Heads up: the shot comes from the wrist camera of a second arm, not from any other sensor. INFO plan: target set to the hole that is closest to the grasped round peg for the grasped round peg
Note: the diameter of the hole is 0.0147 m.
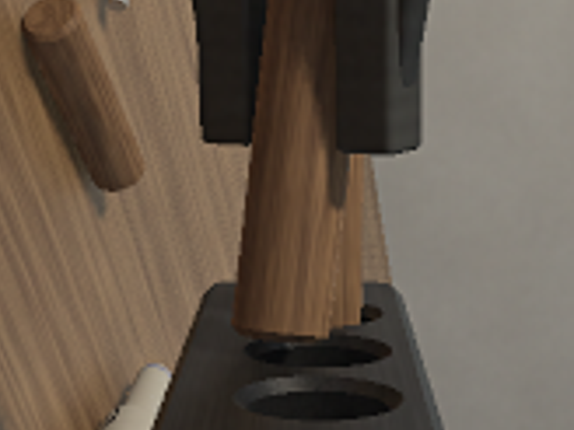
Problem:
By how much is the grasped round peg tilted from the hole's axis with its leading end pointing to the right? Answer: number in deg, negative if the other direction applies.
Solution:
-7

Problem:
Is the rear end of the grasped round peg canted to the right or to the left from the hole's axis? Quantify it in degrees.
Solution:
right, 7°

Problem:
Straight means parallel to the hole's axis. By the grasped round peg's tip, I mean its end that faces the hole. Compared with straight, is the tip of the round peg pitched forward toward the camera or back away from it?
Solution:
The tip is pitched forward toward the camera.
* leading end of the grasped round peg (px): (279, 339)
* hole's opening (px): (317, 349)
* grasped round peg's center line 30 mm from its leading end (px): (310, 76)
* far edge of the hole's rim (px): (317, 335)
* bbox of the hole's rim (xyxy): [254, 335, 381, 364]
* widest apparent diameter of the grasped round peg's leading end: 79 px
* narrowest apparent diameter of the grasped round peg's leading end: 5 px
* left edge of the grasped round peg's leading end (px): (239, 335)
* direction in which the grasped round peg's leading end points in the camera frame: [-0.12, 0.99, 0.11]
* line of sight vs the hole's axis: 77°
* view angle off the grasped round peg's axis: 87°
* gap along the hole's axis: 1.1 mm
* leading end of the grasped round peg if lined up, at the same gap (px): (318, 340)
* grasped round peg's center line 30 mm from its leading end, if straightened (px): (279, 72)
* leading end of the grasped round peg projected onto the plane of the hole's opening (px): (279, 348)
